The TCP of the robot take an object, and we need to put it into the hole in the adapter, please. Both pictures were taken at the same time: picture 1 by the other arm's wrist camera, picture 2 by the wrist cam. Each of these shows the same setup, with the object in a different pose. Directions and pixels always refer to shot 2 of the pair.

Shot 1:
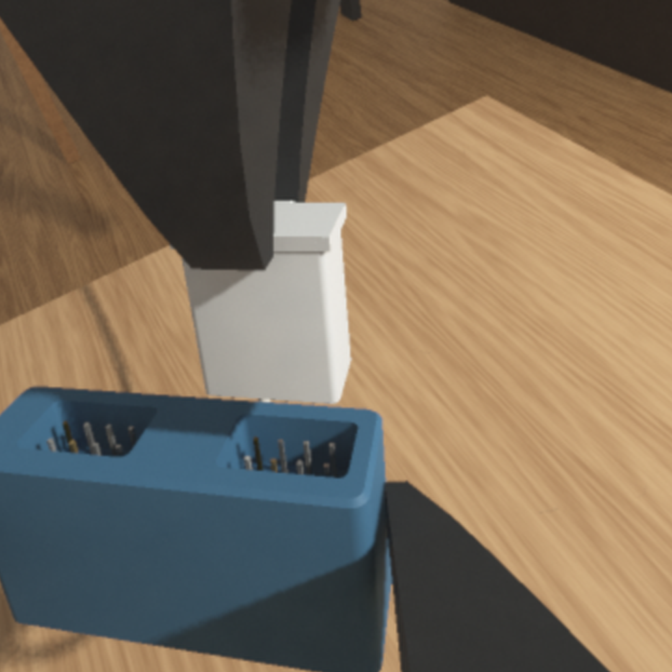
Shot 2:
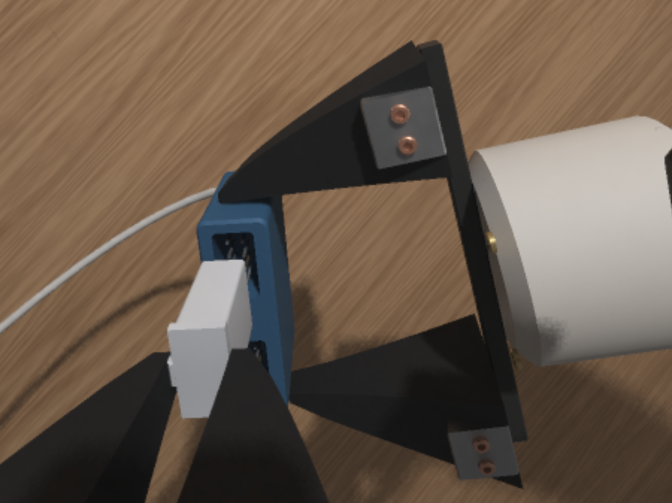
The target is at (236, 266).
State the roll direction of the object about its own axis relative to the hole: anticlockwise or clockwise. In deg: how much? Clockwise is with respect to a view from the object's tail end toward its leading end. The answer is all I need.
0°
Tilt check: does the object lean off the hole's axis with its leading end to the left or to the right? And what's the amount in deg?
0°
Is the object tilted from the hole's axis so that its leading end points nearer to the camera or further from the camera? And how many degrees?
0°
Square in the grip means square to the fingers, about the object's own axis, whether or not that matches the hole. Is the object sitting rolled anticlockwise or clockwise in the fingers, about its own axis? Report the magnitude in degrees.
0°
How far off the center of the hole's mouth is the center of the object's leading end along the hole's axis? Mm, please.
12.5 mm

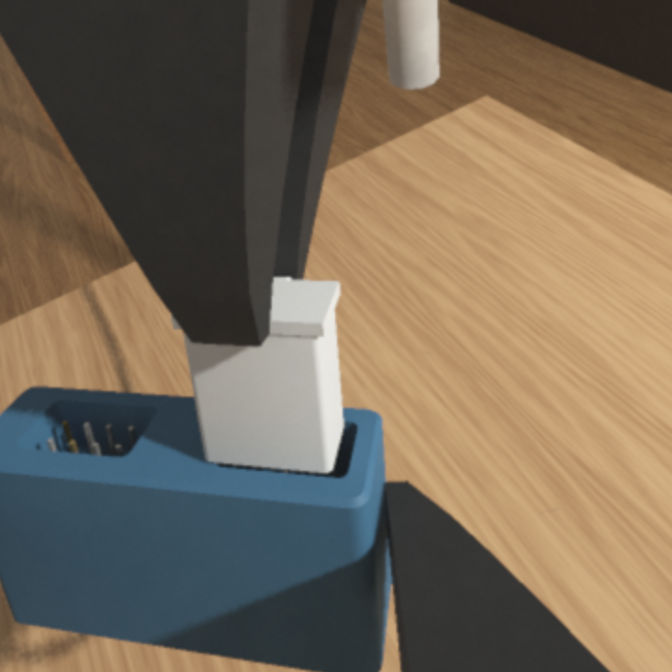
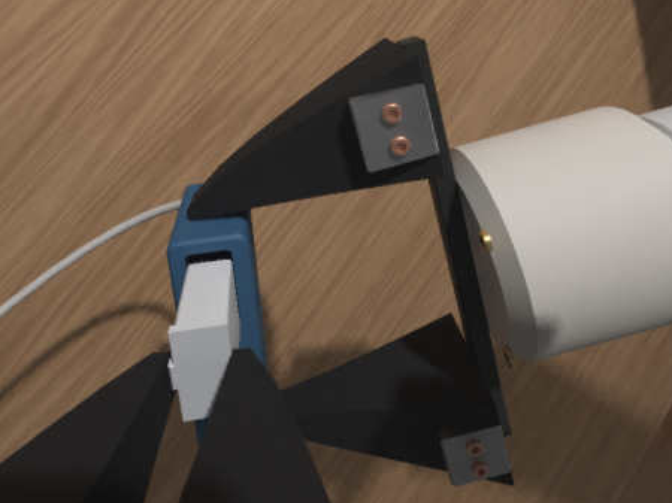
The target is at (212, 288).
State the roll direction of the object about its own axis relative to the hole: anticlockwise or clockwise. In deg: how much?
0°
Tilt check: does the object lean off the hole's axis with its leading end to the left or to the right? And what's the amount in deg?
1° right
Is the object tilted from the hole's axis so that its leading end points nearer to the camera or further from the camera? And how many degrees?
0°
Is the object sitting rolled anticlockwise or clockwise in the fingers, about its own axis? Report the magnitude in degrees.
0°
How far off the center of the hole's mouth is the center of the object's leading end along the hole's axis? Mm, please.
0.2 mm

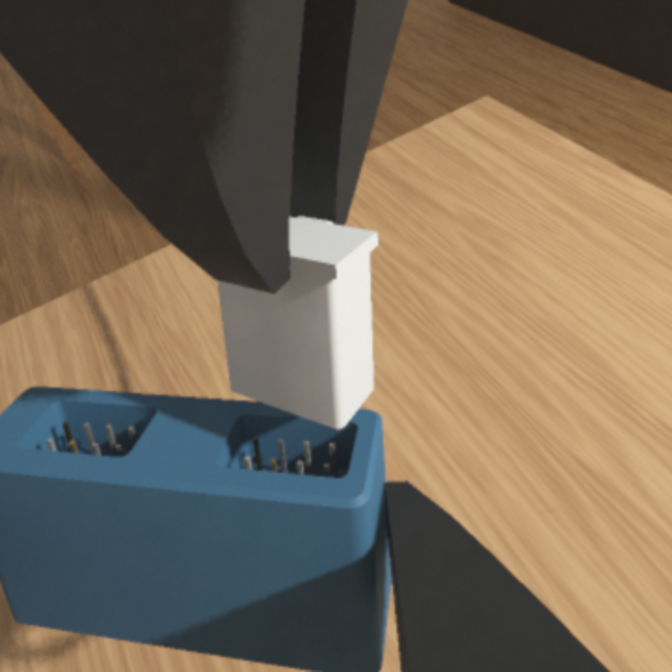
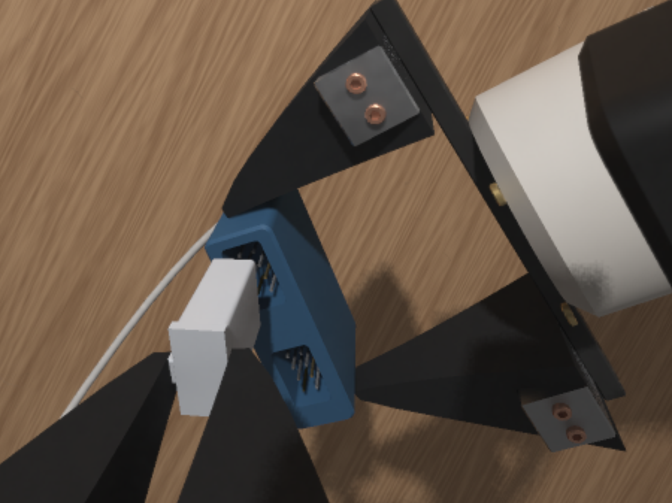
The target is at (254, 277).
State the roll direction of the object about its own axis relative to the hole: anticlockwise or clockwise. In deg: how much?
19° clockwise
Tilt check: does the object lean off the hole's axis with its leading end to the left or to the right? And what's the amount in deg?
2° right
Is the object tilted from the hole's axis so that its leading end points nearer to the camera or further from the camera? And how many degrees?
0°
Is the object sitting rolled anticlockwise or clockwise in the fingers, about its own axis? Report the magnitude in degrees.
2° clockwise
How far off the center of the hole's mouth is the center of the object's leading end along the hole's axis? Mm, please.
9.3 mm

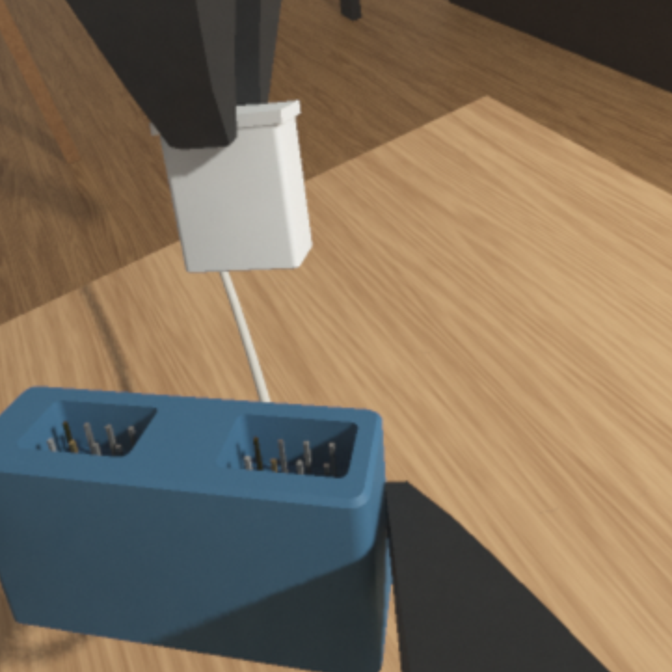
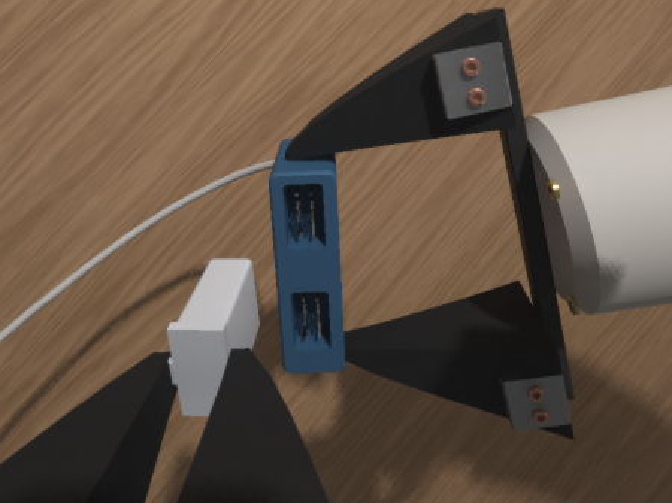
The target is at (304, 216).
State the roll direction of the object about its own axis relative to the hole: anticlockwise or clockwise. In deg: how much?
1° anticlockwise
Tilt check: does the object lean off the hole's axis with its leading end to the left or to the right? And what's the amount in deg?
4° right
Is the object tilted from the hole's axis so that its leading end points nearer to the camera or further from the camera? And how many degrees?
5° nearer
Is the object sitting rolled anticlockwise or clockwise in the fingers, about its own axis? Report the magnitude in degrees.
0°
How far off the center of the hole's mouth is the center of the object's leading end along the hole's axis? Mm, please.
23.3 mm

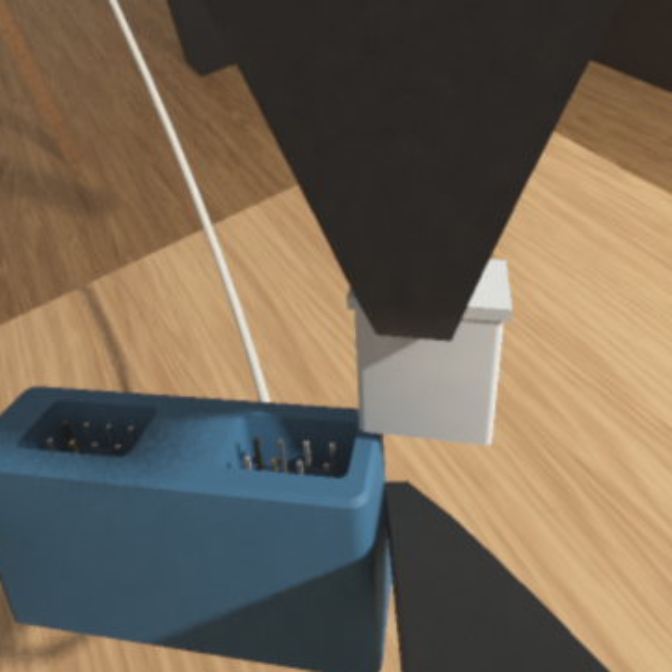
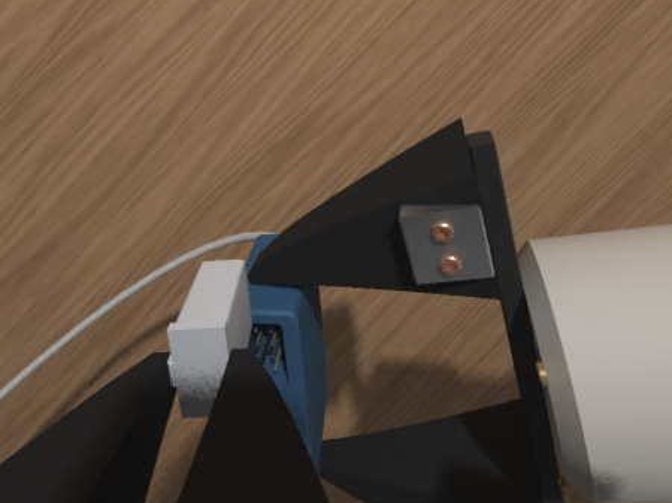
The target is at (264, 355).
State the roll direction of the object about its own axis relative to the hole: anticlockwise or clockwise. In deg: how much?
0°
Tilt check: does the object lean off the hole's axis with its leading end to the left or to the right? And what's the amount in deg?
5° left
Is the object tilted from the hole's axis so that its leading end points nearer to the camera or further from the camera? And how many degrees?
5° further
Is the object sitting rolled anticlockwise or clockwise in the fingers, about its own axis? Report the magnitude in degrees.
0°
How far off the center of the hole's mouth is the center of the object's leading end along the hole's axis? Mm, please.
2.2 mm
